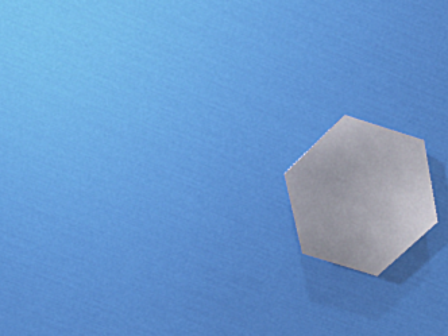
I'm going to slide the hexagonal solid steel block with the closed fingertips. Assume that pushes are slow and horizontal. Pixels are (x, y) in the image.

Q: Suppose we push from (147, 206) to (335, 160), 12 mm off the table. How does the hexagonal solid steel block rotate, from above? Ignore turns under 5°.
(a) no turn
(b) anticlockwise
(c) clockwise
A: c

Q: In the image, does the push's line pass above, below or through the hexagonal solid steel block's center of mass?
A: Above it

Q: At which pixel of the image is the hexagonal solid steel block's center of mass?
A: (357, 196)
